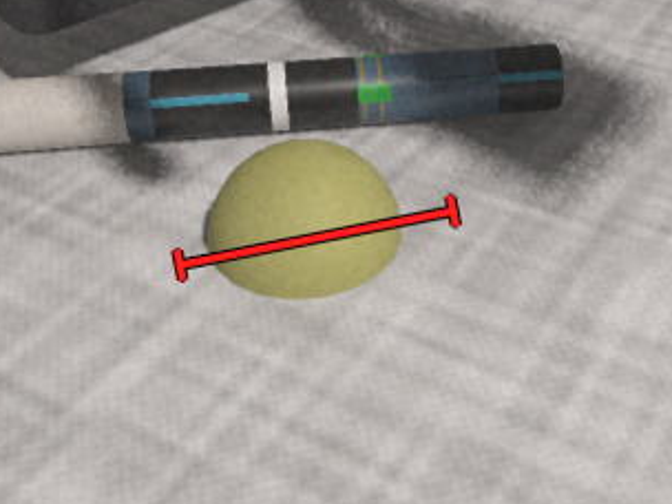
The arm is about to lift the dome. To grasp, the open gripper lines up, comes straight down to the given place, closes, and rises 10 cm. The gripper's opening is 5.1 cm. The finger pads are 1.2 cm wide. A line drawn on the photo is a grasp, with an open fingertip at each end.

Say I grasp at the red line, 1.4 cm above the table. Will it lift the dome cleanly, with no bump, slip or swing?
No.
